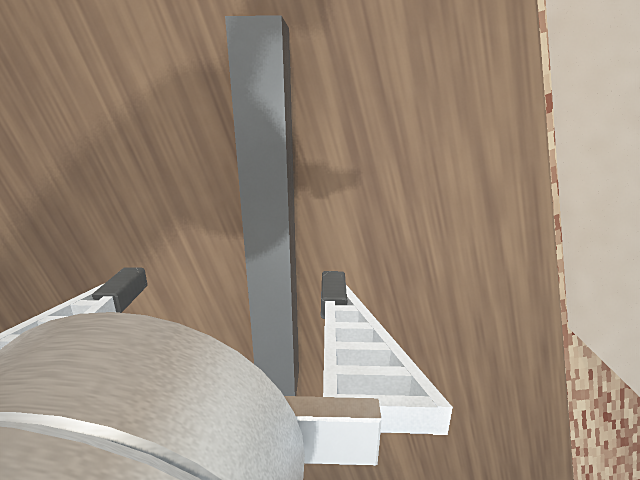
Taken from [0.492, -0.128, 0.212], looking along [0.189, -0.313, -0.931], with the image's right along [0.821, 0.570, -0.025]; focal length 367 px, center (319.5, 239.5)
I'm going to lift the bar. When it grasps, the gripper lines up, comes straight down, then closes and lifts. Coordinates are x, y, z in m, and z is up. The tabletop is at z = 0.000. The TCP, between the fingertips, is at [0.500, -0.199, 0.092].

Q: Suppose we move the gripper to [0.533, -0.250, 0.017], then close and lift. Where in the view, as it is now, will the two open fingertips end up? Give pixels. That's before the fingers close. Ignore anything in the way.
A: [217, 309] and [322, 311]

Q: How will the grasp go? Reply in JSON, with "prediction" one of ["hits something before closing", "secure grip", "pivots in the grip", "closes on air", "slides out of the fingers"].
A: {"prediction": "secure grip"}
